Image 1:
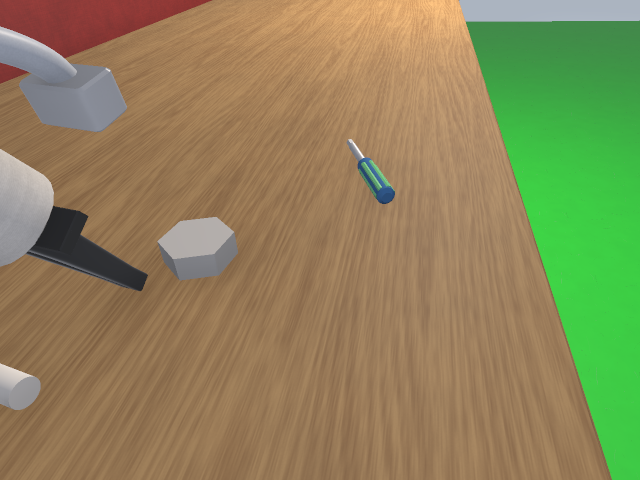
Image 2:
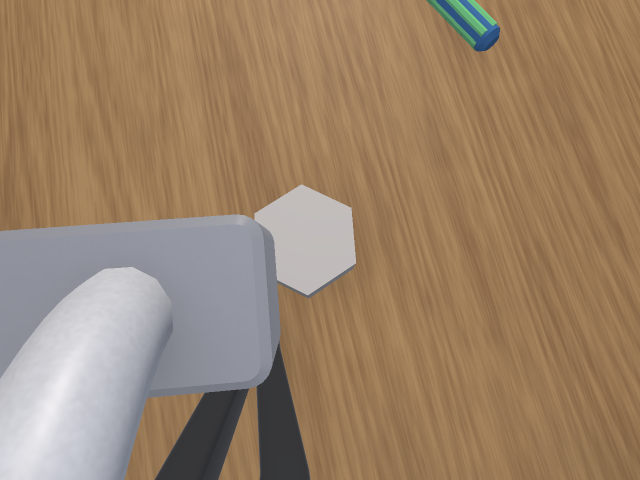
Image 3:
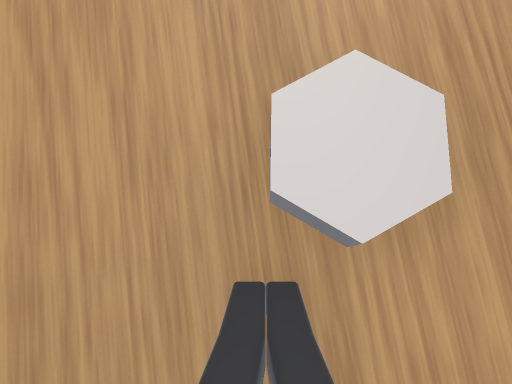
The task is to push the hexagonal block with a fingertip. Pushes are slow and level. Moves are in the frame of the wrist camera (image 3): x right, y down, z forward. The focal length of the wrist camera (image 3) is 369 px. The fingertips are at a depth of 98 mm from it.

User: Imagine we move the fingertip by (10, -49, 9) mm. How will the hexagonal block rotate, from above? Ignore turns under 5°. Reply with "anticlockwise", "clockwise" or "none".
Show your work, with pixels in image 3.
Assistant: The push goes from (265, 299) to (299, 121).
In image 3, it goes mostly up.
The center of mass is at (350, 152).
The push's line passes left of the center of mass.
Pushing up, left of the center of mass, turns it clockwise.
Answer: clockwise
